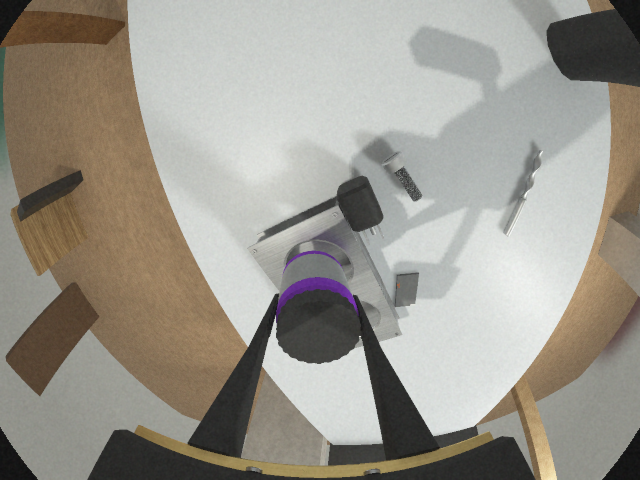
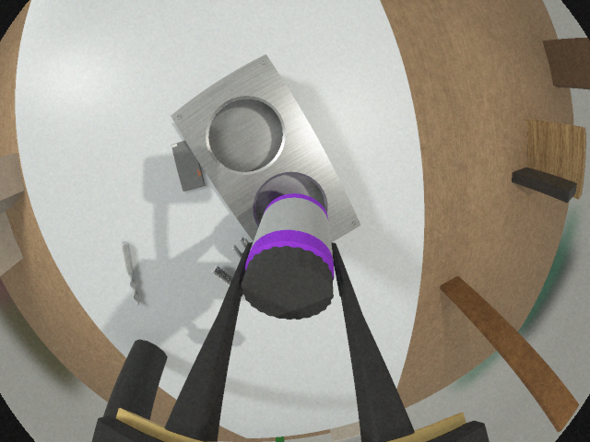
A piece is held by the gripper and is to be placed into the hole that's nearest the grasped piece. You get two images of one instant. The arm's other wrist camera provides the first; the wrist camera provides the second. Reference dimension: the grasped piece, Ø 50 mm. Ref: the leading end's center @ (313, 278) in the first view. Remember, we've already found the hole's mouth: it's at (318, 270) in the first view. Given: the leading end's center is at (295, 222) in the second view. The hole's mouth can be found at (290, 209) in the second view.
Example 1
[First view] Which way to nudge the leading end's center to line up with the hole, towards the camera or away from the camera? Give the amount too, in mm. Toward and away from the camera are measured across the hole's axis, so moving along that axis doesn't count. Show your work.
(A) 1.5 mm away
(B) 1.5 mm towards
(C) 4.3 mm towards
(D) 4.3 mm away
The first view: leading end at (313, 278), hole at (318, 270)
The second view: leading end at (295, 222), hole at (290, 209)
Let g be the gap along the axis, d the offset away from the first view's camera, and s the offset to the right in the first view
s ≈ -2.8 mm
In the first view it looks 6.8 mm out along the axis: 0.61 g + 0.79 d + 0.01 s = 6.8
In the second view it looks 10.2 mm out along the axis: 0.32 g - 0.87 d - 0.37 s = 10.2
Solving: g = 16.8 mm, d = -4.3 mm
=> D

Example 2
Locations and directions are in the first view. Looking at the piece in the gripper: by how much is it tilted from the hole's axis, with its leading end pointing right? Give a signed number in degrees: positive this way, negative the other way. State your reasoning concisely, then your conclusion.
Leading end at (313, 278)
50 mm back along its center line: (316, 314)
If it were straight, that would be at (303, 325)
The difference has a component of 11.1 px right
At about 1.58 px/mm, that's 11.1 / 1.58 = 7.0 mm
Its back end leans asin(7.0 / 50) = 8° that way, so its leading end points left
=> -8

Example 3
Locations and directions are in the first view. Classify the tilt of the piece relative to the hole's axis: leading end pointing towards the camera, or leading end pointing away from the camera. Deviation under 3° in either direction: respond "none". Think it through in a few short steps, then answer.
Leading end at (313, 278)
50 mm back along its center line: (316, 314)
If it were straight, that would be at (303, 325)
The difference has a component of 11.0 px towards the camera
At about 1.0 px/mm, that's 11.0 / 1.0 = 11.0 mm
Its back end leans asin(11.0 / 50) = 13° that way, so its leading end points away from the camera
=> away

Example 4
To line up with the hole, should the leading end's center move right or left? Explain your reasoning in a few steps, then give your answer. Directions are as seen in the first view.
Leading end at (313, 278), hole at (318, 270)
Gap along the axis ≈ 16.9 mm
Pushed straight in, it lands at (315, 266)
Its miss has a component of 3.2 px left
Scale that way ≈ 1.14 px/mm
Offset = 3.2 / 1.14 = 2.8 mm
=> right
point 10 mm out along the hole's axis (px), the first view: (316, 277)
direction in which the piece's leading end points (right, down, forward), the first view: [-0.07, -0.29, 0.95]
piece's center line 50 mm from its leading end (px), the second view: (290, 268)
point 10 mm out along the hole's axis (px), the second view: (291, 213)
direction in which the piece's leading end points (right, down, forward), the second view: [0.07, -0.52, 0.85]
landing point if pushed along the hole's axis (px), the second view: (293, 214)
